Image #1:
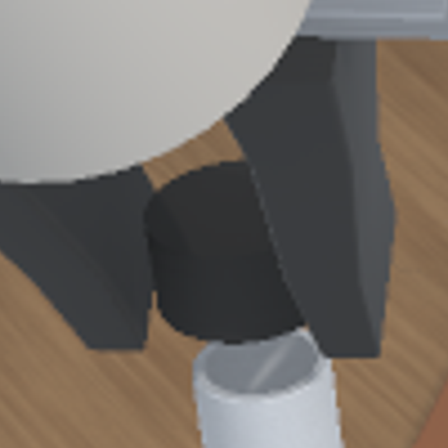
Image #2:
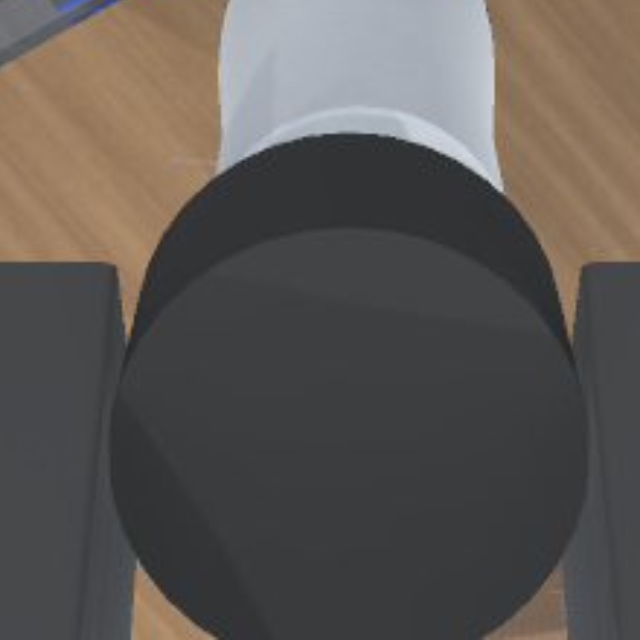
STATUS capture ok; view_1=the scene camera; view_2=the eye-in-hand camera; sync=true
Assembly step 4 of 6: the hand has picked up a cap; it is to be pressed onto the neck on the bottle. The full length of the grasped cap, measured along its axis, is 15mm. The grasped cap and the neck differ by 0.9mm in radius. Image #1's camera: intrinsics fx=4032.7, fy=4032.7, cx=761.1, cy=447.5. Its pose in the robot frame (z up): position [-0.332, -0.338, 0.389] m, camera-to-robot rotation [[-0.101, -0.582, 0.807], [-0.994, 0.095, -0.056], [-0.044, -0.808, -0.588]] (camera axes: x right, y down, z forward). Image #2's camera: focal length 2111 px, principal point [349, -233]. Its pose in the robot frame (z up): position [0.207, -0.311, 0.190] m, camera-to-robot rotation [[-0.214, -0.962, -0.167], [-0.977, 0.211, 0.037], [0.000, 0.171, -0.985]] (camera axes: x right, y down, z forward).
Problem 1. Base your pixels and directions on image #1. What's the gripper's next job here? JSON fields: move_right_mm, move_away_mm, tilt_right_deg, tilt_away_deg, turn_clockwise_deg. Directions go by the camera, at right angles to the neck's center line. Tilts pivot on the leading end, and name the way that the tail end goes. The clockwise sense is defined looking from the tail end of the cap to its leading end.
{"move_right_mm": 0.6, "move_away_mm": -0.2, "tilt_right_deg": 0, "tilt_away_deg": 0, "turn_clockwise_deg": 0}
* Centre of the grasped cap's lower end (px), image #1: [246, 294]
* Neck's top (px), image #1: [260, 361]
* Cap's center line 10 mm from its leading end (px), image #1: [238, 235]
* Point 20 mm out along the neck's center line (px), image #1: [244, 245]
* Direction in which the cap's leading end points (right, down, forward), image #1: [0.04, 0.81, 0.59]
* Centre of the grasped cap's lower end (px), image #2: [349, 334]
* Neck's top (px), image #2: [358, 256]
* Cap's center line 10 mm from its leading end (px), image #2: [349, 413]
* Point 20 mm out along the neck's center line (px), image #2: [360, 399]
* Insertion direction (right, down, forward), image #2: [0.00, -0.17, 0.99]
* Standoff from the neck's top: 11.7 mm
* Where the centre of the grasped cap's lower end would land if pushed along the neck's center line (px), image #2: [349, 256]
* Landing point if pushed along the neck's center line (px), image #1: [256, 361]
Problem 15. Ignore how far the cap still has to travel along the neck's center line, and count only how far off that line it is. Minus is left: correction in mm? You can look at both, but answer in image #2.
0.6 mm
